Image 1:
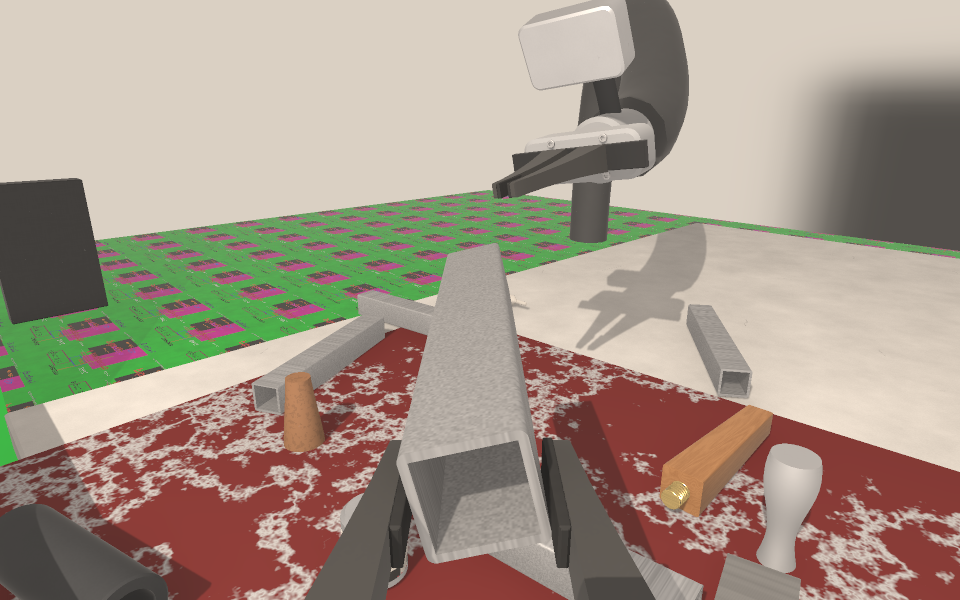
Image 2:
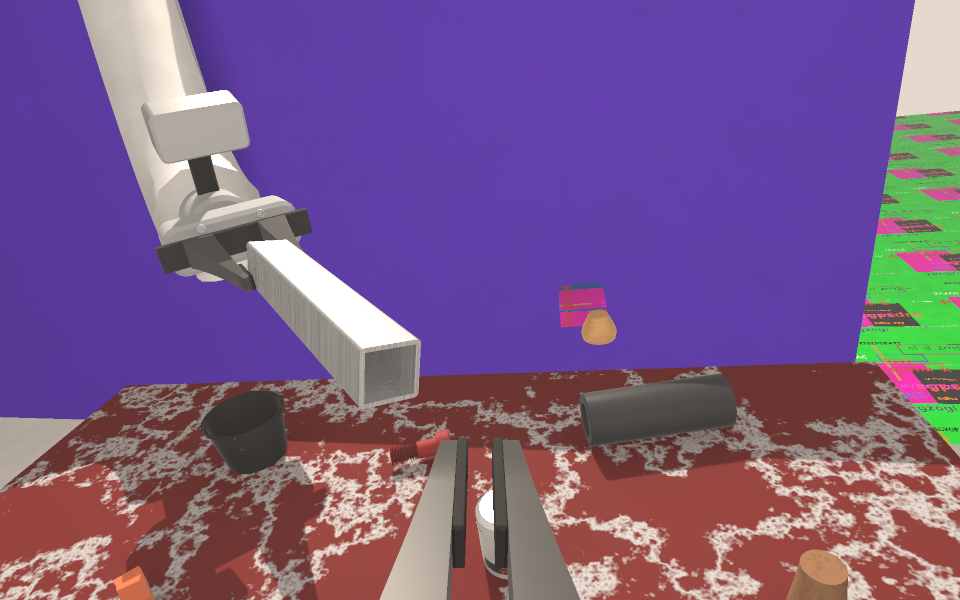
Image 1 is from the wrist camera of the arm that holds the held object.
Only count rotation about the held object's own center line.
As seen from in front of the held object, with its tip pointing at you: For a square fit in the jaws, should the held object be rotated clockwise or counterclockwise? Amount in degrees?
counterclockwise, 13°
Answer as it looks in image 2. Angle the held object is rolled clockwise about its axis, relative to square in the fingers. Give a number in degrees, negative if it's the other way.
+13
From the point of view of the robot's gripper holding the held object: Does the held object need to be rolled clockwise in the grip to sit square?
yes
